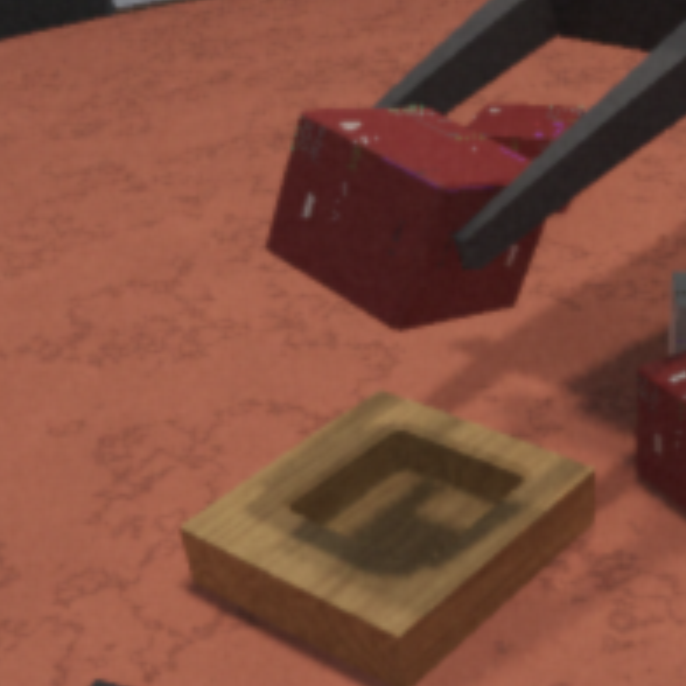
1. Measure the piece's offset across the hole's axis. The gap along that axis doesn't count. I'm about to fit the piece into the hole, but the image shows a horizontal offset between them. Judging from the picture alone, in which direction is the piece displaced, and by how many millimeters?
Right, 2 mm.
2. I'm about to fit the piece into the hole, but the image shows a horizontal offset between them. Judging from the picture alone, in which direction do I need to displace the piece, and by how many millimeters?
Left, 2 mm.
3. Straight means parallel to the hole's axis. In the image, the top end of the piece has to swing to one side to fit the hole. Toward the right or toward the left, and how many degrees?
Toward the left, 21°
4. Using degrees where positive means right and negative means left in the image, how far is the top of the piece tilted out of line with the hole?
21°
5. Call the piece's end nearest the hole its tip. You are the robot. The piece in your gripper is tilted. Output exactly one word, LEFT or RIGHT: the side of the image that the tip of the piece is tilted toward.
LEFT
